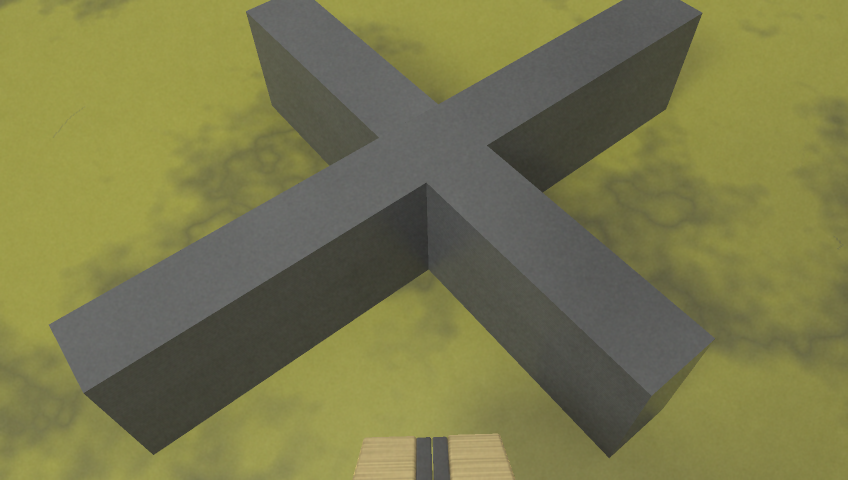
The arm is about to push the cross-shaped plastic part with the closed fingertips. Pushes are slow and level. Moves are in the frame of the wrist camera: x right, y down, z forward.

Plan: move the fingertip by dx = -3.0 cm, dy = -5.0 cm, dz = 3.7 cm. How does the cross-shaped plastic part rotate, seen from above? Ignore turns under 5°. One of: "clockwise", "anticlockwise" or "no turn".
clockwise
